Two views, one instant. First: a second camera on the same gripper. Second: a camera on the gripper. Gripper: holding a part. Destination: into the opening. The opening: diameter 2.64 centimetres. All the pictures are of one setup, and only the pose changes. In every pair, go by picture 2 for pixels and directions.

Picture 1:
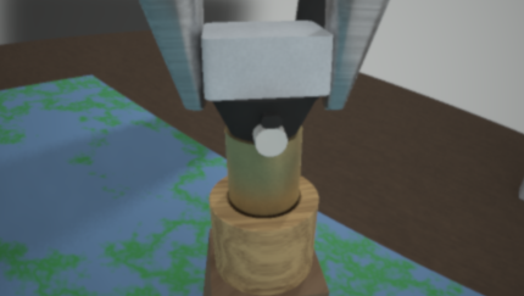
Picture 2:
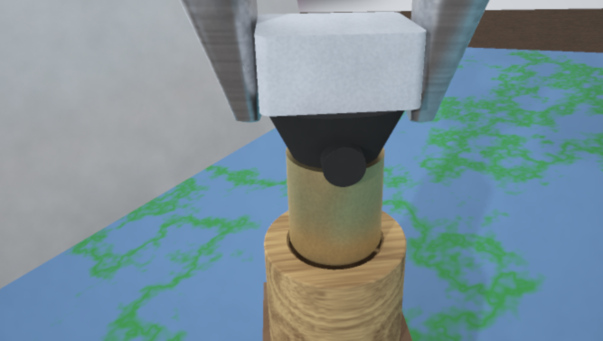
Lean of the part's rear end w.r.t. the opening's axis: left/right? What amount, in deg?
0°
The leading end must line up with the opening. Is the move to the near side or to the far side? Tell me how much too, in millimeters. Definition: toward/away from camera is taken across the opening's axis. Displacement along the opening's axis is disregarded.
Far side, 0.1 mm

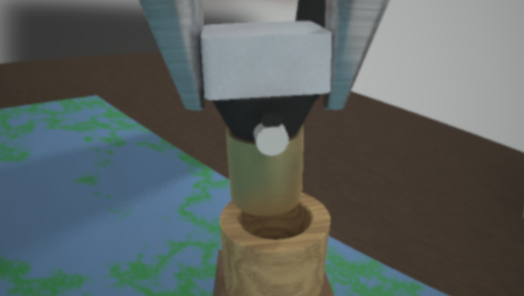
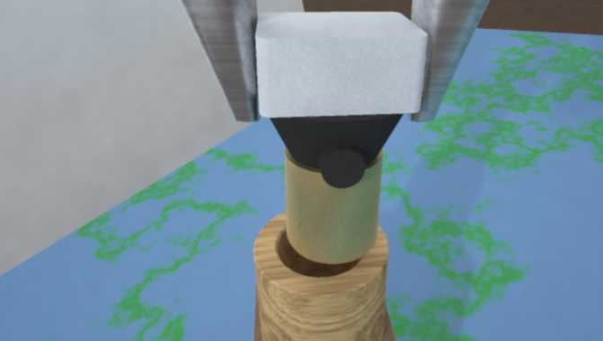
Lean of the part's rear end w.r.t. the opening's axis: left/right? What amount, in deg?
Right, 1°
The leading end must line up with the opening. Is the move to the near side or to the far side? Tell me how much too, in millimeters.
Far side, 3.8 mm

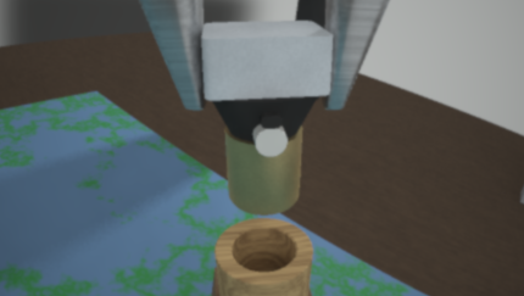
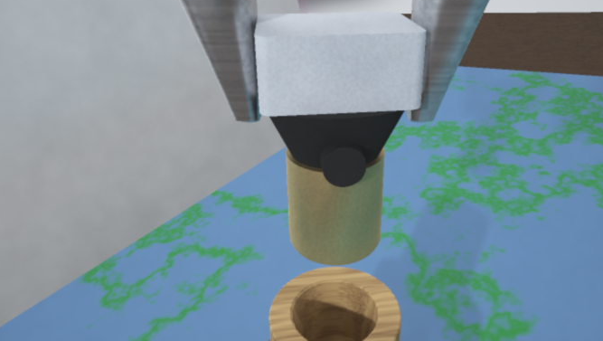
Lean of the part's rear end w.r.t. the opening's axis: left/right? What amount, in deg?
0°
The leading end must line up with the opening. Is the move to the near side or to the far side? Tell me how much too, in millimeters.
0.0 mm

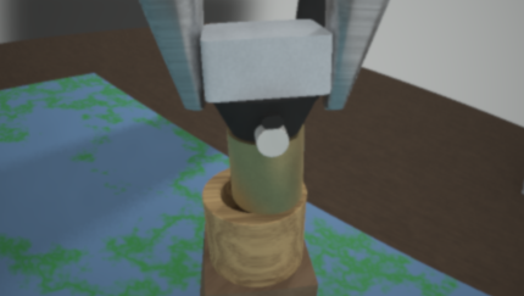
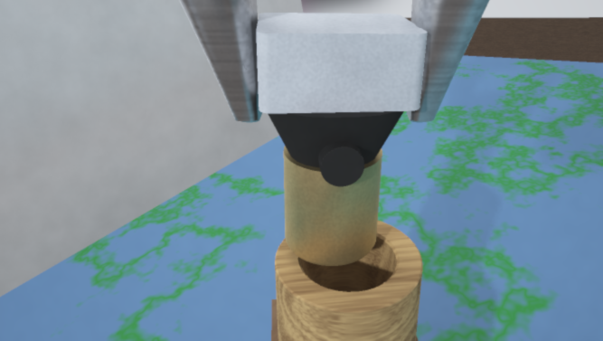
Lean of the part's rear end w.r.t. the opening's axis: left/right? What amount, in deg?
Right, 1°
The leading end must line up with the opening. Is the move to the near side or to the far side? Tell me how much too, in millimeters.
Near side, 5.1 mm

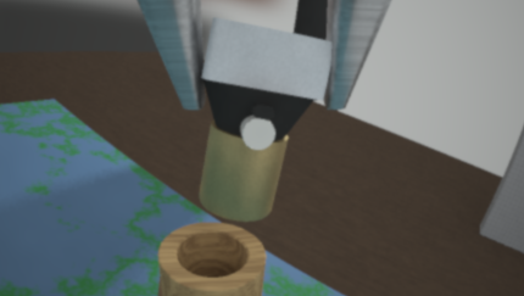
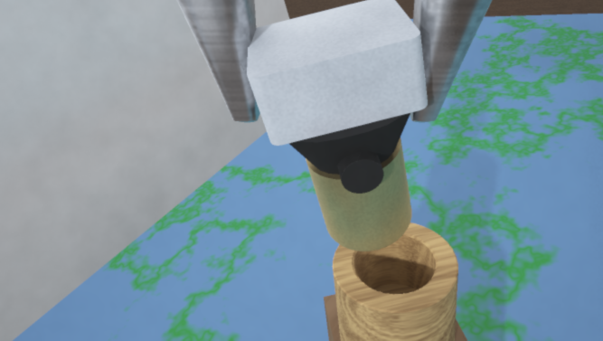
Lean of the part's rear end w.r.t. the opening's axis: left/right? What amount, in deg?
Left, 6°
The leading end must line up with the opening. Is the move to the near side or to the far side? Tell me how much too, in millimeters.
Far side, 3.7 mm
